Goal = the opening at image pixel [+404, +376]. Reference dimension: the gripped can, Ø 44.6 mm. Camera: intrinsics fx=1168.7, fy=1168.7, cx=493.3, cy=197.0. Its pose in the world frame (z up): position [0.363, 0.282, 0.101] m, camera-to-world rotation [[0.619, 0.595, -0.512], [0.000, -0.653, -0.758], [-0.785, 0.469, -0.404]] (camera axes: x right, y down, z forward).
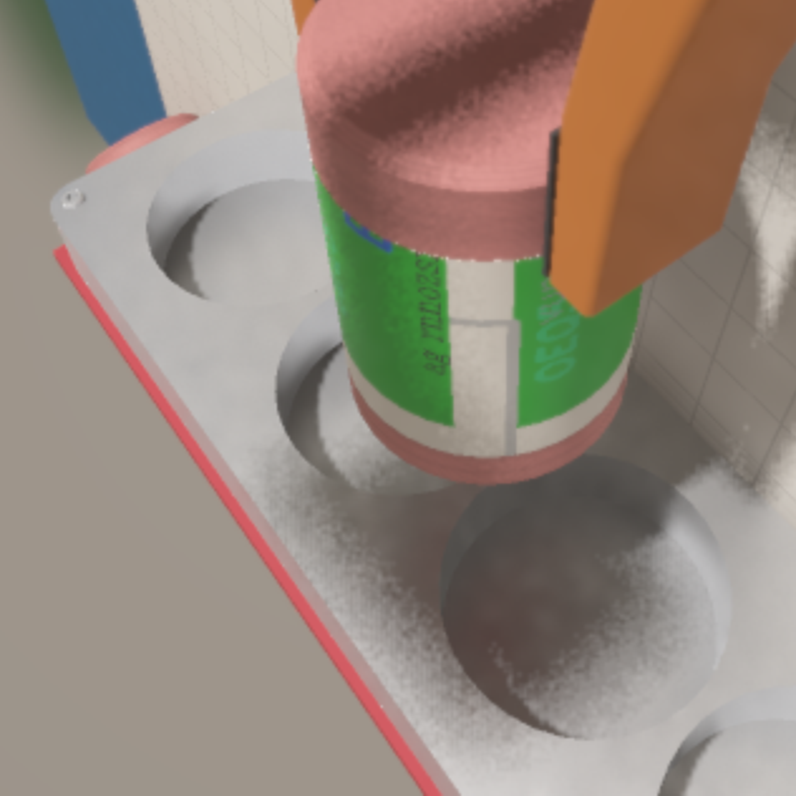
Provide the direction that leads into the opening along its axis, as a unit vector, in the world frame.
[0.00, -1.00, 0.00]
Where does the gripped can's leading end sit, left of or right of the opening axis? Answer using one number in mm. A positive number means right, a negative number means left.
14.9
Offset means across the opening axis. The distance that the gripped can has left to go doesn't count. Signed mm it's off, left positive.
-14.9 mm
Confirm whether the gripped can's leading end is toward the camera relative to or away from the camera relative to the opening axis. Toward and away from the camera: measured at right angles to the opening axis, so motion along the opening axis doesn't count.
toward
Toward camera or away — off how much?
22.0 mm toward the camera.
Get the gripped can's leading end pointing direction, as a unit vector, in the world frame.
[0.00, -1.00, 0.00]
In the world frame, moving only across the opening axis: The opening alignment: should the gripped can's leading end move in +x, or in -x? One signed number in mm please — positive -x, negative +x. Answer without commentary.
26.5
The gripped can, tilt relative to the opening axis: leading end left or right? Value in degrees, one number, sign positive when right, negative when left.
0
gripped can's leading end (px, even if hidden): [488, 363]
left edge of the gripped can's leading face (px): [362, 372]
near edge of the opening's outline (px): [409, 494]
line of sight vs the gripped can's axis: 33 degrees
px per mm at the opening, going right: 5.1
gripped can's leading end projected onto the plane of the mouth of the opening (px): [488, 472]
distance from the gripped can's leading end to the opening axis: 26.5 mm
